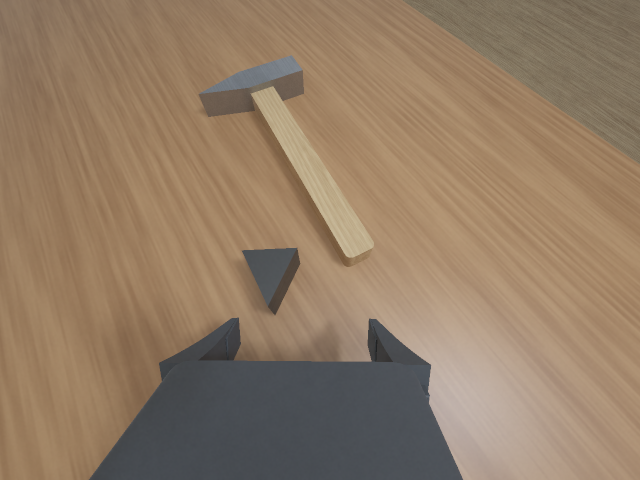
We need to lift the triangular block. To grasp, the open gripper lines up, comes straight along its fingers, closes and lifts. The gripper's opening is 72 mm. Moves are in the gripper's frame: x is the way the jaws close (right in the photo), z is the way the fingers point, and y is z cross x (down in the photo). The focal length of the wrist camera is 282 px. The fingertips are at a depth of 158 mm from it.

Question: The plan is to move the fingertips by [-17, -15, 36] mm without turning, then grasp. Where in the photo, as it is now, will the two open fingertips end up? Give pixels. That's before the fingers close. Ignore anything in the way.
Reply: [228, 280] and [335, 281]

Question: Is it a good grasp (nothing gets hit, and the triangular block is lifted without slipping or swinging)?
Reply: Yes.
